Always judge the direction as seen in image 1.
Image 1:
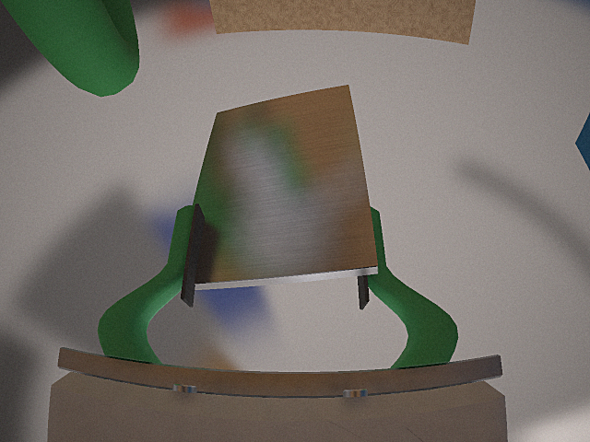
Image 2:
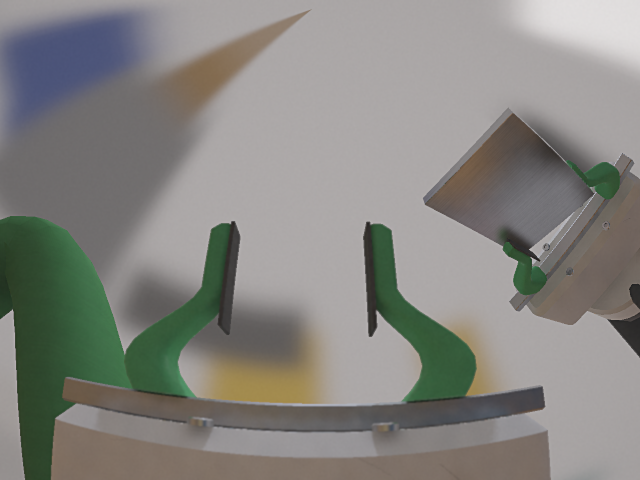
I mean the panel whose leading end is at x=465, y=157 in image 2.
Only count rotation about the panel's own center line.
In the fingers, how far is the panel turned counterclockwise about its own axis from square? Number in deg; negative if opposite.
+15
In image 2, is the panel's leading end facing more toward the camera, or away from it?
Toward
